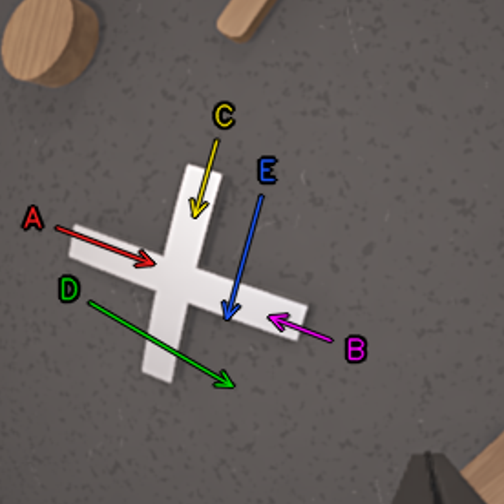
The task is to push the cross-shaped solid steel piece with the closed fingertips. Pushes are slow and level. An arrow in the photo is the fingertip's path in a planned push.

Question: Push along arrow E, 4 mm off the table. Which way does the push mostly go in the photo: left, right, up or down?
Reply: down

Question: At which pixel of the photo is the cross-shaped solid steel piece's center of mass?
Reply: (179, 277)

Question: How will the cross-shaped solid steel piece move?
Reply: It slides, and turns clockwise by about 20° (seen from above).
